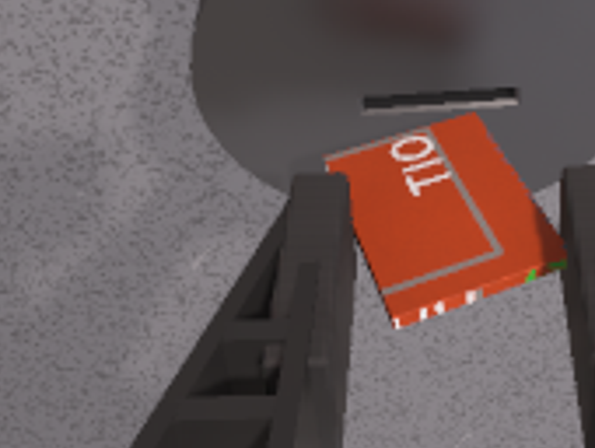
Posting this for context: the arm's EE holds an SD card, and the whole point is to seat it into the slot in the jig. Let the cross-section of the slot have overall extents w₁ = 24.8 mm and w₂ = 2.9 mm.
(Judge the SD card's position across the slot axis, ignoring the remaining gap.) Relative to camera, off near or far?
Near

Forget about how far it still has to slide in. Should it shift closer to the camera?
No

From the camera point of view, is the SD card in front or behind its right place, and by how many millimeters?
In front, 4.4 mm

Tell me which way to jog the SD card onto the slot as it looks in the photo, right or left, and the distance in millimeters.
Right, 6.4 millimeters

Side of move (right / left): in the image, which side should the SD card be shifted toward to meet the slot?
Right

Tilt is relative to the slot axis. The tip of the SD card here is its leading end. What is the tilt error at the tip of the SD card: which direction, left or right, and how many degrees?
Left, 17°

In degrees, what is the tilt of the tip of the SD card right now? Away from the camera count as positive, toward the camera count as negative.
+10°

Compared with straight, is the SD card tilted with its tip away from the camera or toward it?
It's tilted with its tip away from the camera.
